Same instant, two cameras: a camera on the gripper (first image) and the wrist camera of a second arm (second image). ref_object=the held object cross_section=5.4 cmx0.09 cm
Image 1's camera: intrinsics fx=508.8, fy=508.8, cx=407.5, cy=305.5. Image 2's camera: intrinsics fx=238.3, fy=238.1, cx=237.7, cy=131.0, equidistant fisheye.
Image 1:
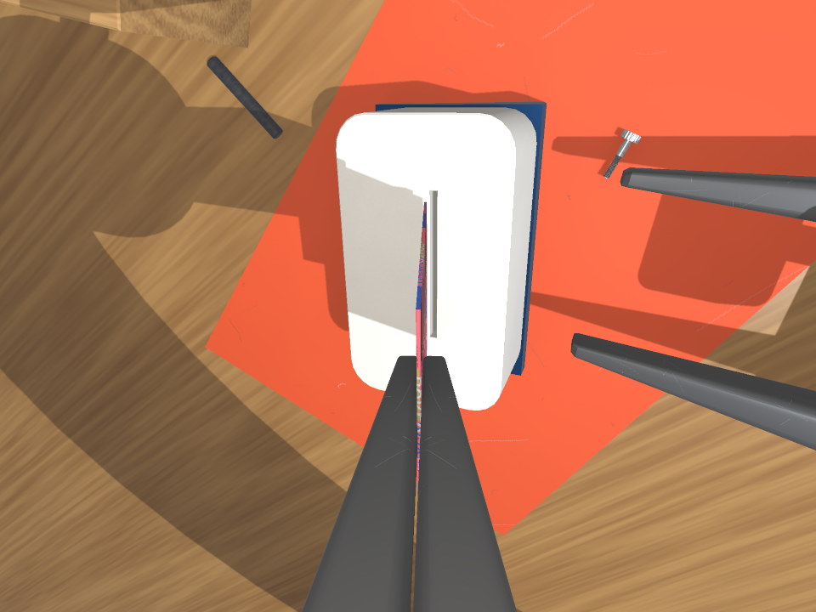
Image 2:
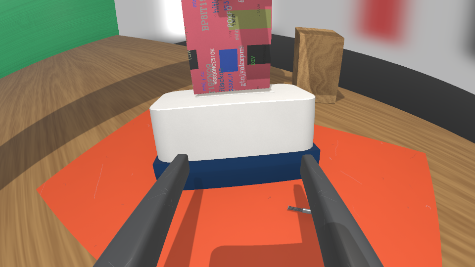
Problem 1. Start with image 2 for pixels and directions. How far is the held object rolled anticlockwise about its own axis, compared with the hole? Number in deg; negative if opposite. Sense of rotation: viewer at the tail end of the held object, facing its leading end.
0
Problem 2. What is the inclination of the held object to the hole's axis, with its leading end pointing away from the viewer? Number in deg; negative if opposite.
+21
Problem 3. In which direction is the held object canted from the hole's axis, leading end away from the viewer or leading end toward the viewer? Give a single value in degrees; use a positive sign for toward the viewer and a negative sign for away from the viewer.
-21
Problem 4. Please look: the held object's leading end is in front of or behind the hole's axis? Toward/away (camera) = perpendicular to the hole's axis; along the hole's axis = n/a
behind
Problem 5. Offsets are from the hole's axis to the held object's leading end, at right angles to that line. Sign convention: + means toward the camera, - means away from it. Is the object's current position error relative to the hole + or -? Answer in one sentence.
The error is -.
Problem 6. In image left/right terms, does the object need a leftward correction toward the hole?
No
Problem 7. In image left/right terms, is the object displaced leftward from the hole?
Yes
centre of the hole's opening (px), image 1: (433, 268)
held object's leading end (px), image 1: (425, 276)
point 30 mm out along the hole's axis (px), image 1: (398, 298)
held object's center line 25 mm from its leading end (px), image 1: (424, 305)
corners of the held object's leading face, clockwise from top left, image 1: (424, 205), (426, 205), (427, 338), (424, 338)
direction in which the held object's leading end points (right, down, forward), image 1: [0.05, -0.42, 0.91]
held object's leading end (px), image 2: (232, 90)
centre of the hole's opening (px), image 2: (235, 94)
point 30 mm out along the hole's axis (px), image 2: (233, 51)
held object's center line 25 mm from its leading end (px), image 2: (230, 58)
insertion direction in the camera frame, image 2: [0.05, 0.94, 0.34]
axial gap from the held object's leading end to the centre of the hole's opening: 2.4 mm
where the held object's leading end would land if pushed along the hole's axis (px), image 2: (232, 94)
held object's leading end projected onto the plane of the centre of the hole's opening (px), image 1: (428, 273)
